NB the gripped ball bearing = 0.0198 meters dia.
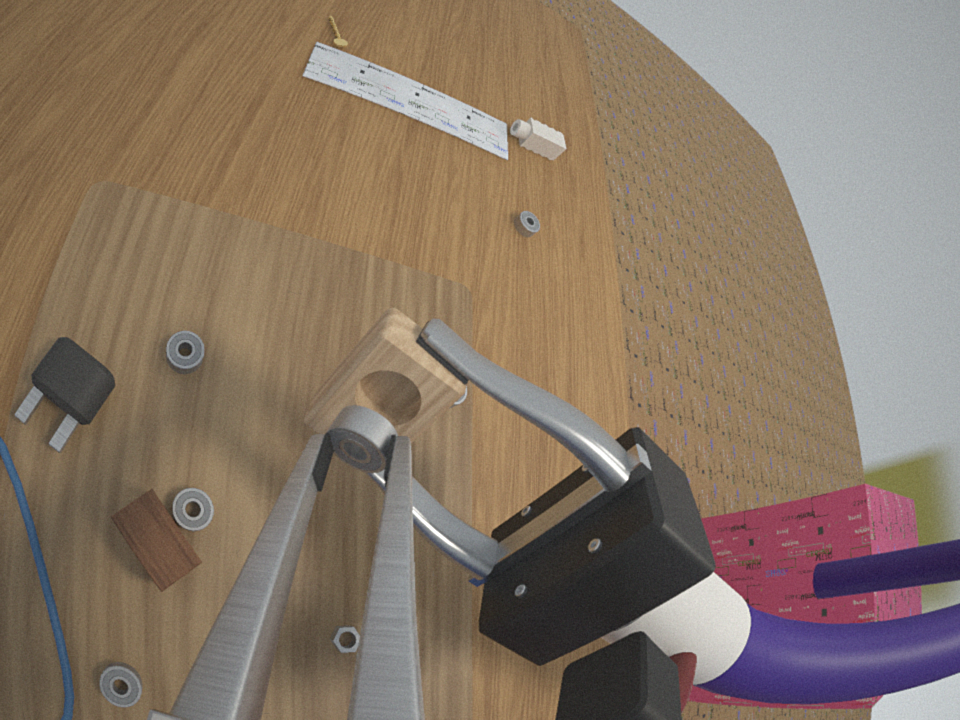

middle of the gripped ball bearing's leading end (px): (368, 429)
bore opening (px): (387, 399)
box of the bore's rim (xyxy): [354, 370, 421, 425]
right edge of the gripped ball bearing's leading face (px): (398, 444)
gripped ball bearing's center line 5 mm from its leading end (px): (361, 441)
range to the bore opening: 15.7 cm
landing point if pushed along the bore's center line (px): (373, 411)
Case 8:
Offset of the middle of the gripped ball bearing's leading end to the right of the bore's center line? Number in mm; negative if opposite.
-3.3
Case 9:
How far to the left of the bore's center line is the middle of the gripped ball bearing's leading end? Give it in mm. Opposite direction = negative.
3.3
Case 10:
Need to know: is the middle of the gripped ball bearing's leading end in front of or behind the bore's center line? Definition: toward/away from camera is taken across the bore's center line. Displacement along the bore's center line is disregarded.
behind
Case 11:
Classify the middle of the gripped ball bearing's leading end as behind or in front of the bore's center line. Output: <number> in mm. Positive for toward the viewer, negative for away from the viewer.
-5.9
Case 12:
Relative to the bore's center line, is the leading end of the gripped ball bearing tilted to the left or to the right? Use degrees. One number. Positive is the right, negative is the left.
14
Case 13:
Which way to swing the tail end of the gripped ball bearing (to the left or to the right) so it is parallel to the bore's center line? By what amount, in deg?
right, 14°
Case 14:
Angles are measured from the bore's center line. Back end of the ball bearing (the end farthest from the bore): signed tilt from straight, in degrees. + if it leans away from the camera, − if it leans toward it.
16°
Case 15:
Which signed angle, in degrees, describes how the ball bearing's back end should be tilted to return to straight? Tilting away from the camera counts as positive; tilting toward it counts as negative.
-16°
